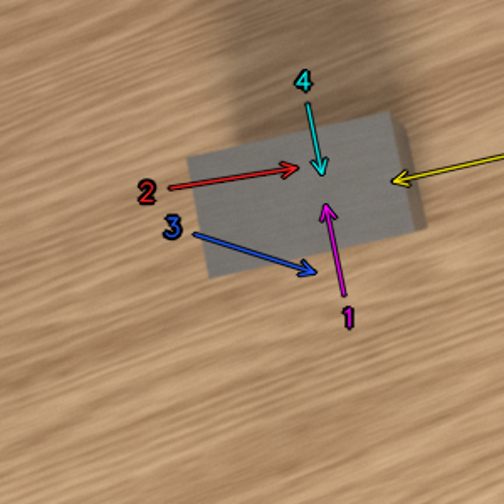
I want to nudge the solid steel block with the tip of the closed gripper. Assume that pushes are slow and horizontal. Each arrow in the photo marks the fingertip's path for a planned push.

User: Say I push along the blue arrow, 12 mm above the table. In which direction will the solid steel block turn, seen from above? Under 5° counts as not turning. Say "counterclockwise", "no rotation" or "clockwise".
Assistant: counterclockwise
